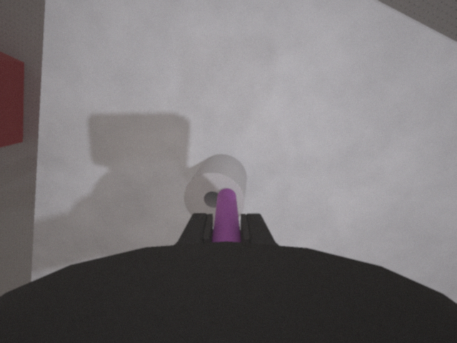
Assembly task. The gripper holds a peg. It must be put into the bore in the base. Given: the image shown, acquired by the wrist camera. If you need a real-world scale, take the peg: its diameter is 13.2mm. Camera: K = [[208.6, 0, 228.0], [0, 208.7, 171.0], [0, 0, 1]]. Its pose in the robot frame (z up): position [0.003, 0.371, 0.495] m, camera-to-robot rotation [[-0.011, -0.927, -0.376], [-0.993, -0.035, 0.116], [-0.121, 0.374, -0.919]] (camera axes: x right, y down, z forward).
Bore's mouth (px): (213, 199)
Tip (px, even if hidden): (226, 196)
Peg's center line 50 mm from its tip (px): (226, 235)
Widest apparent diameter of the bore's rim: 19 px
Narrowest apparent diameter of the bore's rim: 16 px
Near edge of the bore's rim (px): (215, 191)
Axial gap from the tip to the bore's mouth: 1 mm
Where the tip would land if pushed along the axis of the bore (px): (227, 195)
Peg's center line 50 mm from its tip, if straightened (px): (213, 247)
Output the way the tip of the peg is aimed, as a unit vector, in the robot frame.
[-0.13, 0.13, -0.98]
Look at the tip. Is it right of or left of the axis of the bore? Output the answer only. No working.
Right
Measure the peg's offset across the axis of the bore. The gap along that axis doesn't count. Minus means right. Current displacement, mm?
-9 mm
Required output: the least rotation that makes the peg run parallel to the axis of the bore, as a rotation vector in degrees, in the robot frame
[-7, -8, 0]
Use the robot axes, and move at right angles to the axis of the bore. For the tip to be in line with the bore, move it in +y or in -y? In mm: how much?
+y, 10 mm
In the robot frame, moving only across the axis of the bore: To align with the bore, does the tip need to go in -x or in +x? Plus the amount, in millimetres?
-x, 4 mm
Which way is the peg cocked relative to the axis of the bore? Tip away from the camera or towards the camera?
Away
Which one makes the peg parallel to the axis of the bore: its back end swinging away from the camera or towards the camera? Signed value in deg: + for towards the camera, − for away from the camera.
-10
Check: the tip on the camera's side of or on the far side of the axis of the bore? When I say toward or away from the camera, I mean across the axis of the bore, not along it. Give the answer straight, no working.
Camera's side
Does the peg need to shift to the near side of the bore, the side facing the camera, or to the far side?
far
